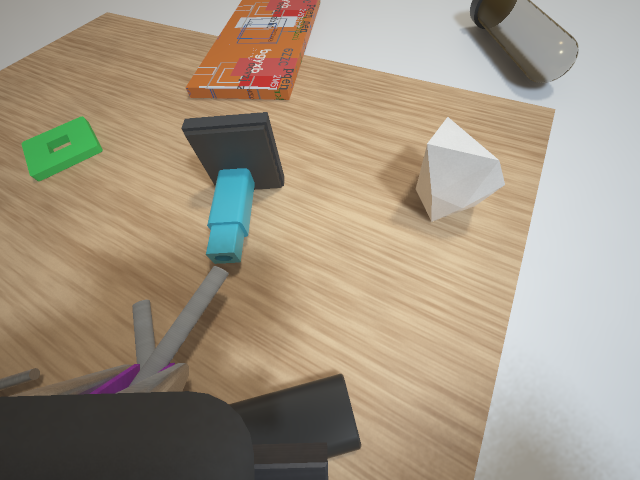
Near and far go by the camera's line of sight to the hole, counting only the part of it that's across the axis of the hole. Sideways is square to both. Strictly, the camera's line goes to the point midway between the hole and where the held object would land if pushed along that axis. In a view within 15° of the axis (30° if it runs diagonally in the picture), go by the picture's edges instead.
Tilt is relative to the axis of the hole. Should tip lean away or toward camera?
away
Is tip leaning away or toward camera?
toward
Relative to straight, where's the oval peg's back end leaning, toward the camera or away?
It's leaning away from the camera.
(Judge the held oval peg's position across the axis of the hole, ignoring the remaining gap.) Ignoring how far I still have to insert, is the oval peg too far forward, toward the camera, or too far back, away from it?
It's too far forward.
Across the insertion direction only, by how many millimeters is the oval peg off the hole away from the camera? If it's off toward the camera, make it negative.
-6.9 mm
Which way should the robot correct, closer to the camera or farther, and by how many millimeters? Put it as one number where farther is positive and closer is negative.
+6.9 mm
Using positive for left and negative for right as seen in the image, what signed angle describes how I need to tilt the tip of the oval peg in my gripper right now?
24.3°
